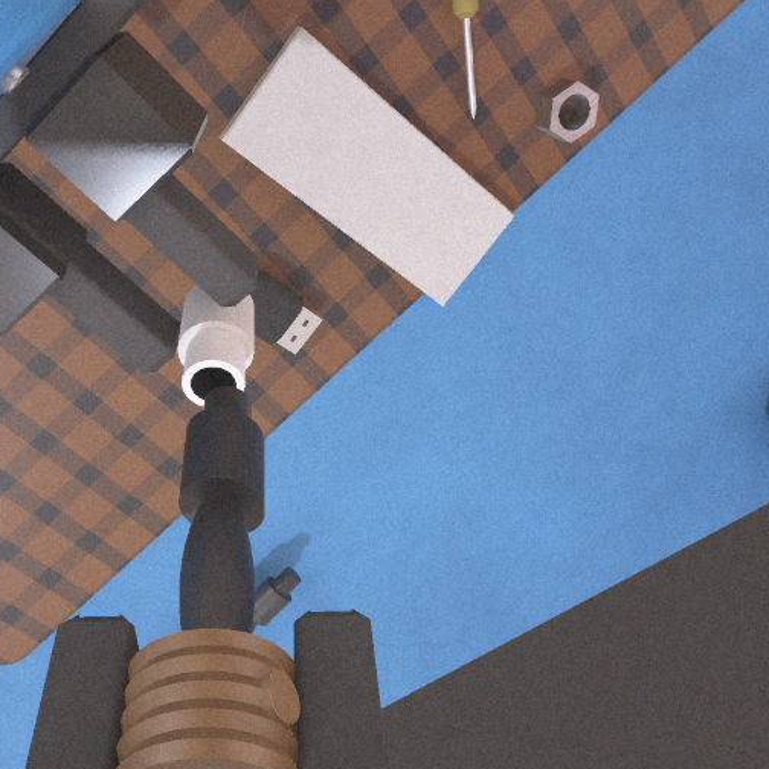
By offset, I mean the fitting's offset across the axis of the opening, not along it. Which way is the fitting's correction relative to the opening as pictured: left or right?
Left
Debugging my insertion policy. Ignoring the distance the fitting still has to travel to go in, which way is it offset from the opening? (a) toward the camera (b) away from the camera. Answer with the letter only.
a
